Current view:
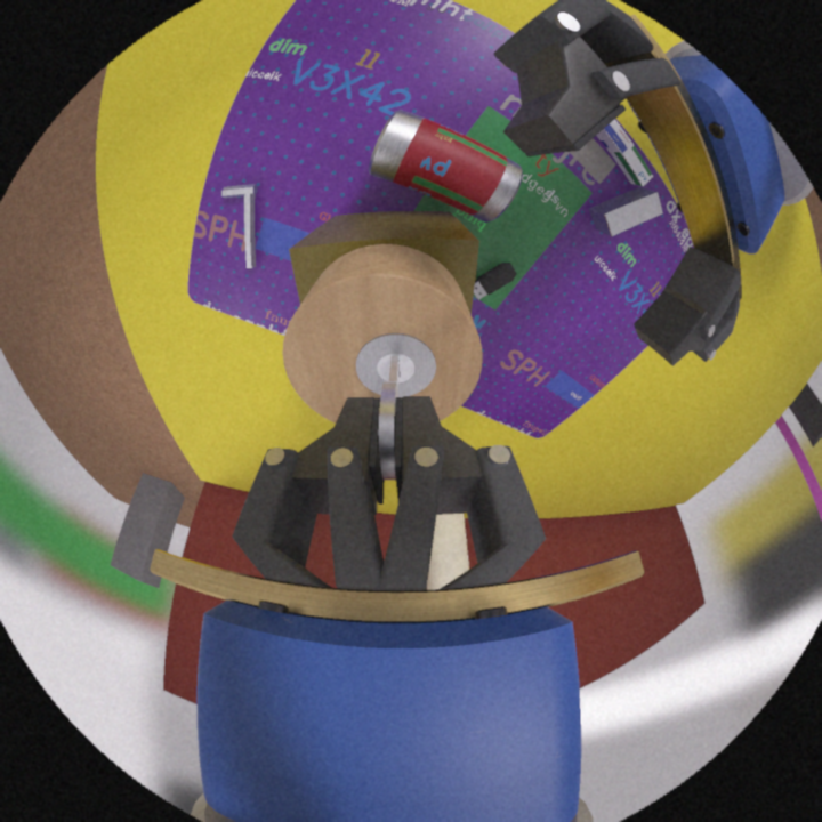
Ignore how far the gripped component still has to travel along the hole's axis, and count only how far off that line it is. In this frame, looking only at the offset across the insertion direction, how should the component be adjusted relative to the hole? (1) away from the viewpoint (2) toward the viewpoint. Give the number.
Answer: 1
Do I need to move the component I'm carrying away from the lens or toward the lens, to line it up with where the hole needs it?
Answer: I need to move it away from the lens.
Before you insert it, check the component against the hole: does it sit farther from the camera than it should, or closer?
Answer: Closer
